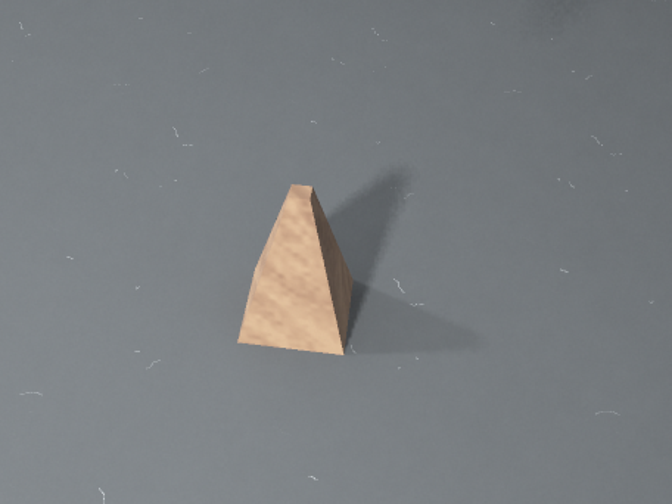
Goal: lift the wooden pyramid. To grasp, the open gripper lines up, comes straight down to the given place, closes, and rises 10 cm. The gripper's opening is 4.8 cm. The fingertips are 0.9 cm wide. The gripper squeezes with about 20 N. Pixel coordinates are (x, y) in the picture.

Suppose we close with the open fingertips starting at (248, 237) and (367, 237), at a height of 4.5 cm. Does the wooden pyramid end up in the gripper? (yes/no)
yes
